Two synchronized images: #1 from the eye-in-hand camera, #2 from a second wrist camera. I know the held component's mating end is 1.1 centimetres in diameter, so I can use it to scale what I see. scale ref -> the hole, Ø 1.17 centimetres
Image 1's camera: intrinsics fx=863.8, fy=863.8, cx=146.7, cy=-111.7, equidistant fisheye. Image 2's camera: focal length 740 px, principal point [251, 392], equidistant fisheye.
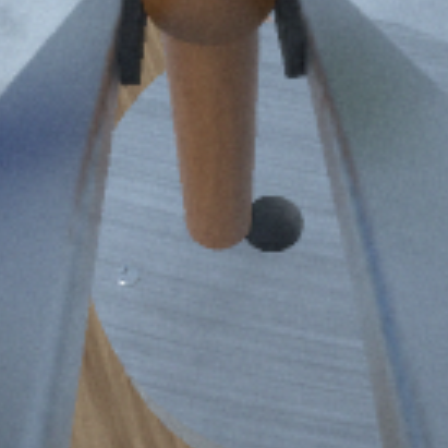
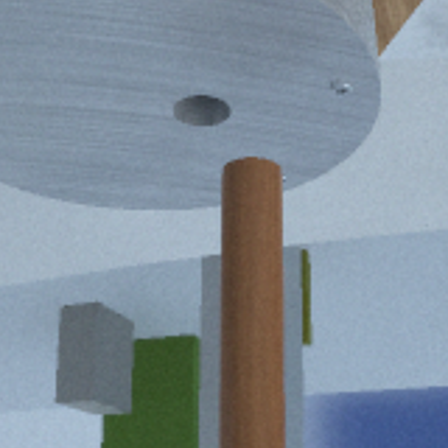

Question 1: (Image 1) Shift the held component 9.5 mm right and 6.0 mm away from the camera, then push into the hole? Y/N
Yes. It's already straight, so go ahead.

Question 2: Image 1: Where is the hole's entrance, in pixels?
[272, 223]

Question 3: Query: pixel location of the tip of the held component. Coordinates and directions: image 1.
[218, 219]

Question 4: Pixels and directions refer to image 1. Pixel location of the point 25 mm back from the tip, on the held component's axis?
[216, 155]

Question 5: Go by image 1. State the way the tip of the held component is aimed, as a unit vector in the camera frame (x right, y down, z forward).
[0.08, 0.69, 0.72]

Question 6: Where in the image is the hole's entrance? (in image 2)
[201, 111]

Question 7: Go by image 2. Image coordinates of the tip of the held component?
[251, 171]

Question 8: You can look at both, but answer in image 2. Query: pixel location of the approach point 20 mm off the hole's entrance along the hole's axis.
[198, 200]

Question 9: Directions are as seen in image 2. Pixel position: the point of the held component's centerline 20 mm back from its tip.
[251, 272]

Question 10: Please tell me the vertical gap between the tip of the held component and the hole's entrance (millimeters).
16.7

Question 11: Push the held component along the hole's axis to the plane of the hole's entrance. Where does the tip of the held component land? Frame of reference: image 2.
[251, 96]

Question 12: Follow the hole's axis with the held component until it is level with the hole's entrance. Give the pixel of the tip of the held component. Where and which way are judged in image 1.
[219, 251]

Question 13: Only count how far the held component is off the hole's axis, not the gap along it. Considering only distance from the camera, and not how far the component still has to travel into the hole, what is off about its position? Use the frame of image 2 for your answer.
It is too close to the camera

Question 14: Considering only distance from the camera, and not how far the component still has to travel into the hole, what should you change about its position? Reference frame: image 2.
Move it farther from the camera

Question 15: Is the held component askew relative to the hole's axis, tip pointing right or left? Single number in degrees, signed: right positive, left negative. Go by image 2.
0.0
